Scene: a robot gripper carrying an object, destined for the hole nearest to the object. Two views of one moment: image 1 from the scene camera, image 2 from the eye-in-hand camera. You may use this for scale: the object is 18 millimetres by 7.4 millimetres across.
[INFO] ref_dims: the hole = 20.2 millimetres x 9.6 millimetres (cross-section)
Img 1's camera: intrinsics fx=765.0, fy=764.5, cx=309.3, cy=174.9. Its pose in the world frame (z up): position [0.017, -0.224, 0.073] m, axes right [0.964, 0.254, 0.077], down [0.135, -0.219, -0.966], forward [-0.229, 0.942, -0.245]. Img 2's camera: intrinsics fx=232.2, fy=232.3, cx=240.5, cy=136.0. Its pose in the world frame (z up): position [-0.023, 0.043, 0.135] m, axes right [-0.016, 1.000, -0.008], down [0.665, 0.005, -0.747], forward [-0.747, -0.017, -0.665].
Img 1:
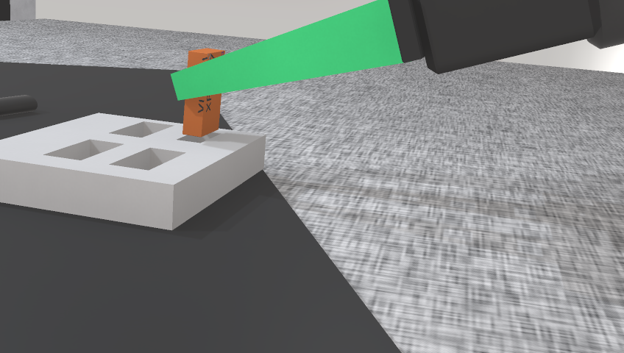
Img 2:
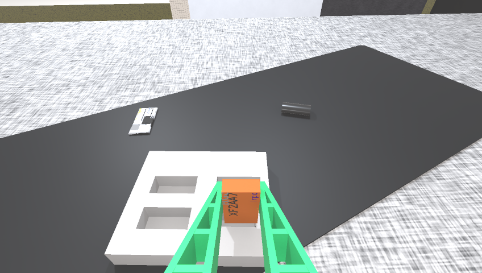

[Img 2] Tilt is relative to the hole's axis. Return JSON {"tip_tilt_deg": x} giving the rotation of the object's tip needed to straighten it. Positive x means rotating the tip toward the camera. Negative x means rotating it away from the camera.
{"tip_tilt_deg": 2.0}
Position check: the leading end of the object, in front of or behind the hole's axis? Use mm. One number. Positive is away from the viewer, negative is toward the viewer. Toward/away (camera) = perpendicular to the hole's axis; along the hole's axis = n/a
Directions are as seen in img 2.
+0.1
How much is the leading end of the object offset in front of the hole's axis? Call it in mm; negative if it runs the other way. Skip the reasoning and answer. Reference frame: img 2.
-0.1
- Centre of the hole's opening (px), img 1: [199, 136]
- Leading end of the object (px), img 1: [200, 131]
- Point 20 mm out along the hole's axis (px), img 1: [201, 83]
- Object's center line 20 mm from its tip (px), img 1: [205, 79]
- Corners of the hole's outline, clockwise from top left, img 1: [175, 139], [197, 130], [220, 133], [200, 143]
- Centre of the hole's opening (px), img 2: [237, 218]
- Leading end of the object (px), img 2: [240, 217]
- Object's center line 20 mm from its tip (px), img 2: [240, 197]
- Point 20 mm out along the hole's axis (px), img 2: [236, 198]
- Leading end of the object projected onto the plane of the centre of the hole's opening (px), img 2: [241, 218]
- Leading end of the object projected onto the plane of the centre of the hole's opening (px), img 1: [200, 135]
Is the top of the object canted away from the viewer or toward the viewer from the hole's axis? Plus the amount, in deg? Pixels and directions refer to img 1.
0.3° toward
